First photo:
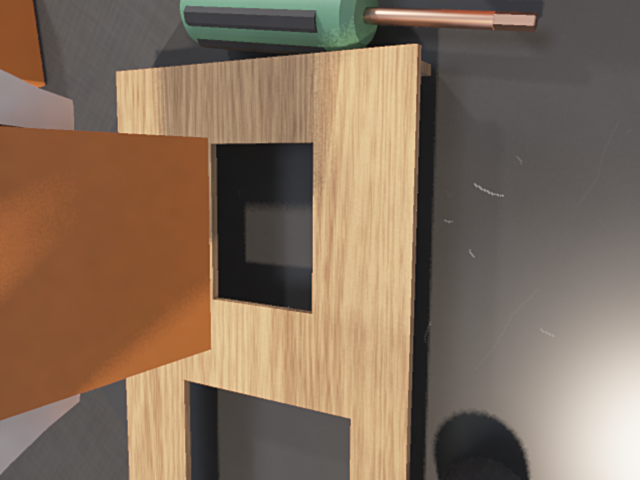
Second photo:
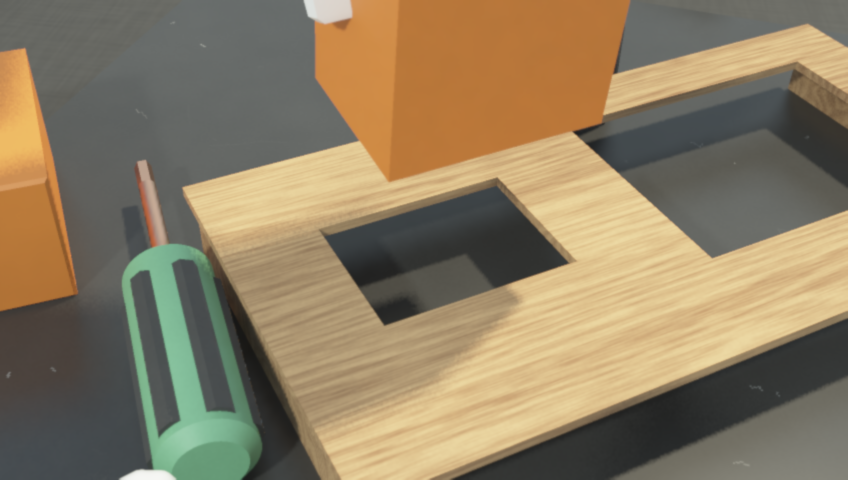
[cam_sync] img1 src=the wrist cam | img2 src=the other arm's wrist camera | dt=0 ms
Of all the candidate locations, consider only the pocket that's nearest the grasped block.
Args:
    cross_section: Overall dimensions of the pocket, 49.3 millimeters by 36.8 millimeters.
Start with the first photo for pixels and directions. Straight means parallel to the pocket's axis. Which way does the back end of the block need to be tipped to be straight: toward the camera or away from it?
The back end needs to be tipped toward the camera.
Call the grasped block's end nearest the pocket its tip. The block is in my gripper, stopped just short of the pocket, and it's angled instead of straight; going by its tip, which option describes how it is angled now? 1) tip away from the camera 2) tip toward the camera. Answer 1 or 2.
2
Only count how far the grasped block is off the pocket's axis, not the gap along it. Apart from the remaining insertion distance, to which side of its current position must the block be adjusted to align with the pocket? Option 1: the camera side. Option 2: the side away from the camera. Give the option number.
1
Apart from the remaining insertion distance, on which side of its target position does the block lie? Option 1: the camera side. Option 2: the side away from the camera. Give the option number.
2
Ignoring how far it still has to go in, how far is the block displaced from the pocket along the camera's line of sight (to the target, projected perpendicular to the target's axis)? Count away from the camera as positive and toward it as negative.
+2 mm
